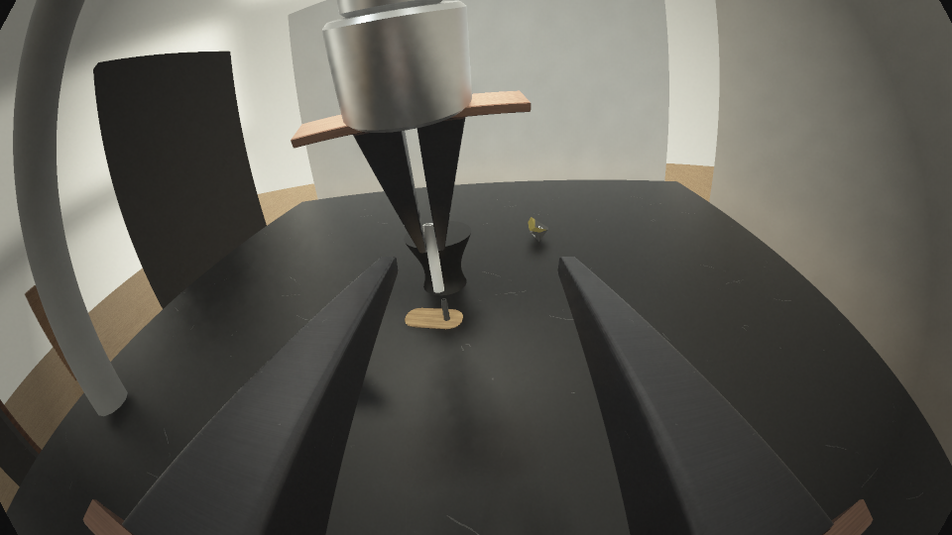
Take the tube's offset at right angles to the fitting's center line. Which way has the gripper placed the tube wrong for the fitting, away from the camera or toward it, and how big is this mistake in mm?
Away from the camera, 5.6 mm.
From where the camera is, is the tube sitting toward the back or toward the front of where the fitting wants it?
back
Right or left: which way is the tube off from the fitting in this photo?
It's off to the left.
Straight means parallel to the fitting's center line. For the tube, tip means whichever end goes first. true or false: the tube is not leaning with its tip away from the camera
true
